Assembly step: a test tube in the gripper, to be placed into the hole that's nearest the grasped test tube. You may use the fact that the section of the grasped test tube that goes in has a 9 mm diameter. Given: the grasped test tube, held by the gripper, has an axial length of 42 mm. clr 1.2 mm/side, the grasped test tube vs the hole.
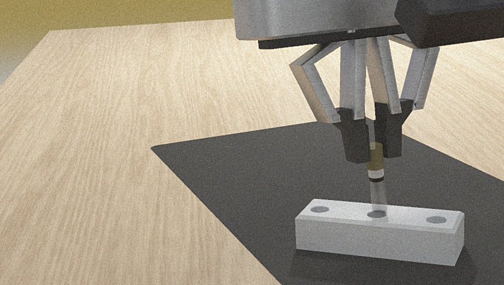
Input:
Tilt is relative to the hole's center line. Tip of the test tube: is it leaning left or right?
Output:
Right.

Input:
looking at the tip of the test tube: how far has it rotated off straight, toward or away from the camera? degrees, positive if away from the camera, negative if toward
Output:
+6°

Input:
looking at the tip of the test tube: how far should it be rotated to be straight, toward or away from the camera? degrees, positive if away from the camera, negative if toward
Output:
-6°

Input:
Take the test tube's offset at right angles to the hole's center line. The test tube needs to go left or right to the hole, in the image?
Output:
Left

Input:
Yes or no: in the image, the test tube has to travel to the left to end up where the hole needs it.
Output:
Yes

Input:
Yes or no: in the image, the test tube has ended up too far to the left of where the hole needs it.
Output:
No

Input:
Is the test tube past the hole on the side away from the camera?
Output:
Yes

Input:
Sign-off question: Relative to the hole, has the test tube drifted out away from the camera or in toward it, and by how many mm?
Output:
Out away from the camera, 5.6 mm
